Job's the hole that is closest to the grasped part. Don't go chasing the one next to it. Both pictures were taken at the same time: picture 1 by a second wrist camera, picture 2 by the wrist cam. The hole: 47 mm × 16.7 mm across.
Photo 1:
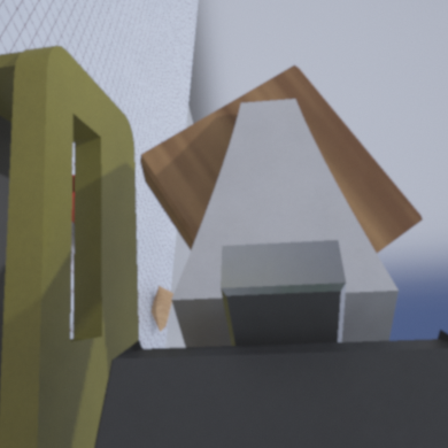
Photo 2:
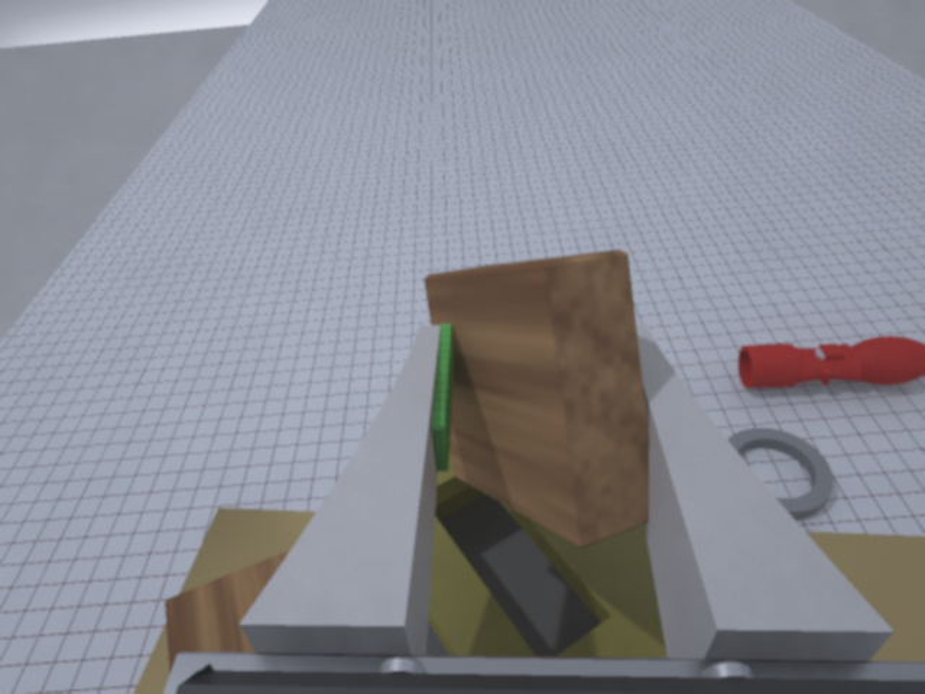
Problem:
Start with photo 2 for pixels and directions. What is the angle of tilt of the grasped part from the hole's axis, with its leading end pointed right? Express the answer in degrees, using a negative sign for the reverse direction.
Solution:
+5.7
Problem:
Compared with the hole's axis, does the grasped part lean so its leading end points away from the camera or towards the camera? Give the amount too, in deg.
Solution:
32.8 degrees towards
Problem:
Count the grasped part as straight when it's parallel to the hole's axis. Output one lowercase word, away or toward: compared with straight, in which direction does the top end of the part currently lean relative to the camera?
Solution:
away
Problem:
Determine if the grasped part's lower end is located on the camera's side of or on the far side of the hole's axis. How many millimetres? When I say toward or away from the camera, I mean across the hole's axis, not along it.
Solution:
2.9 mm to the camera's side
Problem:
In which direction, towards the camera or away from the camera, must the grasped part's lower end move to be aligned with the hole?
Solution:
away
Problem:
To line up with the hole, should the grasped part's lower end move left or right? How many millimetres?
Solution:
7.4 mm left
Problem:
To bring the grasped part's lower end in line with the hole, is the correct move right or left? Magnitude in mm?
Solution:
7.4 mm left
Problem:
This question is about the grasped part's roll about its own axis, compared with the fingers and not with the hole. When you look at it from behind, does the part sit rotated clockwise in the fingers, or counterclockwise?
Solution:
counterclockwise
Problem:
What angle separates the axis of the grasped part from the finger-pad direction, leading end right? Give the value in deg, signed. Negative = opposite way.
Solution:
+7.5
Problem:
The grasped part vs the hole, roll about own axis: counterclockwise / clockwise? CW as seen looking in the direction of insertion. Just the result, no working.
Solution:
clockwise
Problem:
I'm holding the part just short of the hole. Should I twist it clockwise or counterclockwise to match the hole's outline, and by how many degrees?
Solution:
Counterclockwise, 2.4 degrees.
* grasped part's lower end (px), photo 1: (194, 250)
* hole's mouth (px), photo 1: (87, 226)
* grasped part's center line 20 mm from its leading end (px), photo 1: (268, 202)
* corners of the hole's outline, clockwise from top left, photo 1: (73, 113), (101, 137), (102, 336), (70, 341)
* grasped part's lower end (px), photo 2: (542, 497)
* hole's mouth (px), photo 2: (507, 550)
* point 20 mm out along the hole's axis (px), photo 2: (503, 494)
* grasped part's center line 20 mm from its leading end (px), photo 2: (528, 394)
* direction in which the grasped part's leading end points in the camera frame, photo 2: [0.15, 0.98, 0.12]
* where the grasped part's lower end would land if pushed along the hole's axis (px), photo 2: (542, 562)
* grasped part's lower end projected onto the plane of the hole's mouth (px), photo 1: (95, 258)
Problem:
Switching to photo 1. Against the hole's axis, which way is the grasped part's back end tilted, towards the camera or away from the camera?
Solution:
away
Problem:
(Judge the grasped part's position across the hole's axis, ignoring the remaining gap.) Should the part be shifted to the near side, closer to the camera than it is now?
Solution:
Yes
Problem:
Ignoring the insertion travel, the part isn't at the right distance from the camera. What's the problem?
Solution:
It's too far from the camera.
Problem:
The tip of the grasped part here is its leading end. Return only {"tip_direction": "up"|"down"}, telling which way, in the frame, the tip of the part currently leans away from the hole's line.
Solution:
{"tip_direction": "down"}
